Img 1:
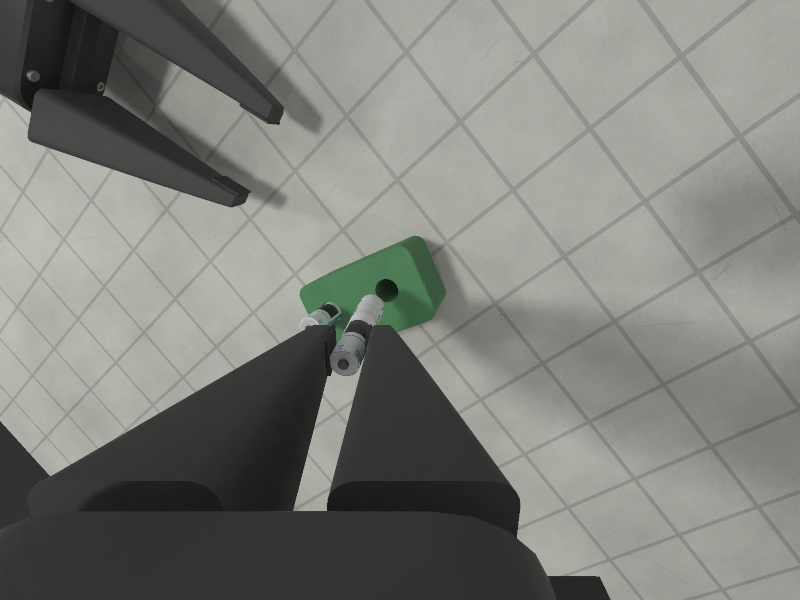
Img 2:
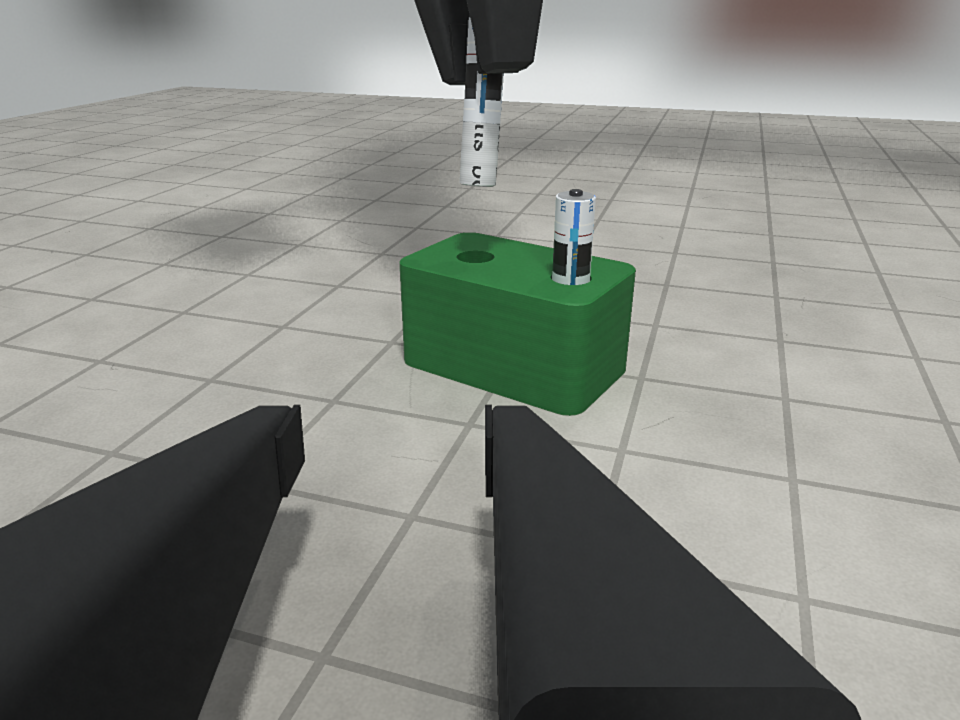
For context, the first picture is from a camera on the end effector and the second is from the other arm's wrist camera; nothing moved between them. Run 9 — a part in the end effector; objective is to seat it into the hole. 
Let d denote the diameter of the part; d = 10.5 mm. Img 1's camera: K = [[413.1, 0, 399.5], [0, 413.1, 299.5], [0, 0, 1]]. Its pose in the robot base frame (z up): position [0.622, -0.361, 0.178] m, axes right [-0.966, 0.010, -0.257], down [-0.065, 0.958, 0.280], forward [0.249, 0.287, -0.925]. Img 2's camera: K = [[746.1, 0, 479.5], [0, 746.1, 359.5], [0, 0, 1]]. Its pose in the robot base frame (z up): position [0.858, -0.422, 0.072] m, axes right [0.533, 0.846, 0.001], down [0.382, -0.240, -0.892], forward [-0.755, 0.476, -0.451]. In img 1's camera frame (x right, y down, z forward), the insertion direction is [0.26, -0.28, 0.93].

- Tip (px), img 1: x=372, y=305
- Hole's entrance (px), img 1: x=386, y=290
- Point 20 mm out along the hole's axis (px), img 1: x=373, y=302
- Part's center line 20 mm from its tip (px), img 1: x=361, y=328
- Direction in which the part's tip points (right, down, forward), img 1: [0.15, -0.42, 0.89]
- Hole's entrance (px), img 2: x=475, y=256
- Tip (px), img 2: x=477, y=185
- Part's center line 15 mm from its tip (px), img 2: x=481, y=130
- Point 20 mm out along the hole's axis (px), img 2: x=475, y=190
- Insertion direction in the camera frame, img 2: [0.00, 0.89, 0.45]
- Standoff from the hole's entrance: 21.4 mm
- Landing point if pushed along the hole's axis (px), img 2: x=477, y=256
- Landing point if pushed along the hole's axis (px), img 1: x=386, y=292
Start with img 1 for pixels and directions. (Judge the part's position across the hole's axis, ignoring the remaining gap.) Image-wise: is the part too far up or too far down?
Too far down
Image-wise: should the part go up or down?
Up
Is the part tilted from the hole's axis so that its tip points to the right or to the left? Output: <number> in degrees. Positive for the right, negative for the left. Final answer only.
-6
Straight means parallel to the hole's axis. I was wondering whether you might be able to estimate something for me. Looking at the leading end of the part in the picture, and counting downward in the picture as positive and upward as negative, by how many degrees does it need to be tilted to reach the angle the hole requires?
+8°
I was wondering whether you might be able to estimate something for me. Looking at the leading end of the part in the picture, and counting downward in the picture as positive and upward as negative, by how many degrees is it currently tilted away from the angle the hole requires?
-8°
